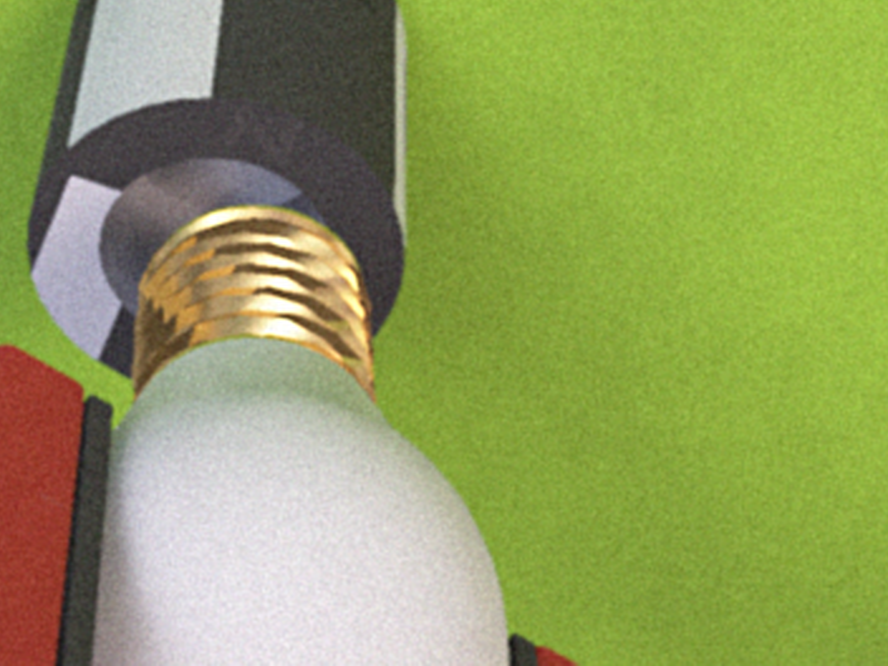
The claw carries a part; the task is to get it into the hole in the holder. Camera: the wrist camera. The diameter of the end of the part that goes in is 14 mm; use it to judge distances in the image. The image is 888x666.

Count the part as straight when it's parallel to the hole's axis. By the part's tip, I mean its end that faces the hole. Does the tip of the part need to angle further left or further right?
Further right
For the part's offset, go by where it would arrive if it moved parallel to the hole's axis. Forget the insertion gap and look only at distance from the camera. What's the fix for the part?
Move it away from the camera.
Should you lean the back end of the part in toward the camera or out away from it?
away
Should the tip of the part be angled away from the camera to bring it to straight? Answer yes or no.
no
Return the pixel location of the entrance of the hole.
[215, 253]
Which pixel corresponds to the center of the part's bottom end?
[253, 298]
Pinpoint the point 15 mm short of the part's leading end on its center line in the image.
[253, 456]
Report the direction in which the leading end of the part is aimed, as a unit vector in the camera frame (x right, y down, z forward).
[0.00, -0.37, 0.93]
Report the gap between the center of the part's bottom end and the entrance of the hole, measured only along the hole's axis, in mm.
9.1
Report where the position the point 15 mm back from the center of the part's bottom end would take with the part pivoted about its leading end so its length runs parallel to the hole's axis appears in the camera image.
[238, 477]
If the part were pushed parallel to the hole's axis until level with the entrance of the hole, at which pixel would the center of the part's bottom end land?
[261, 204]
